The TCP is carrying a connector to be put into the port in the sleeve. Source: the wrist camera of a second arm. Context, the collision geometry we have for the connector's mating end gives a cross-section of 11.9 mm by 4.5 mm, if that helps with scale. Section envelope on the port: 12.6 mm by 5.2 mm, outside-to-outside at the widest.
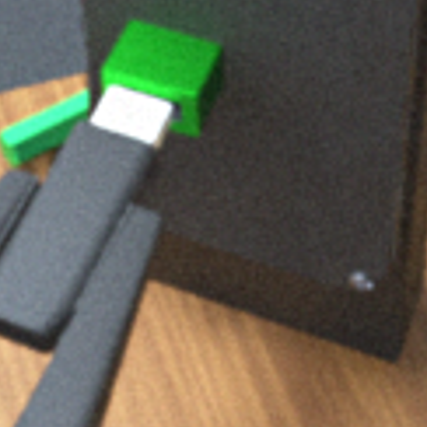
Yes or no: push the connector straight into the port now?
No. Tilt the connector's back end 5° towards the camera, pivoting on its tip. Move the connector 1.3 mm right. Then guide it straight in.
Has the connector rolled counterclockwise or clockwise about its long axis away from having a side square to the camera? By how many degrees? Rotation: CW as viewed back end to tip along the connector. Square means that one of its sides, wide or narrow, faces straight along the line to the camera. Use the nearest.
Counterclockwise, 21°
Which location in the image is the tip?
[142, 103]
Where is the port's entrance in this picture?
[149, 103]
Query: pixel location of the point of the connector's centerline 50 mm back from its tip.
[18, 332]
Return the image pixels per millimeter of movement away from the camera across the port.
3.5
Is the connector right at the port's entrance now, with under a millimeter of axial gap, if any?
Yes
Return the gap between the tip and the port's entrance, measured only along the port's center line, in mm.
0.5 mm
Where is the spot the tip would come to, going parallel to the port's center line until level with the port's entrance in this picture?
[143, 101]
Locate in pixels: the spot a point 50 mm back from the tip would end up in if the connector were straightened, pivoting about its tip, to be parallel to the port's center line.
[23, 319]
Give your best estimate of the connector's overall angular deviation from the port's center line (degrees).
5°
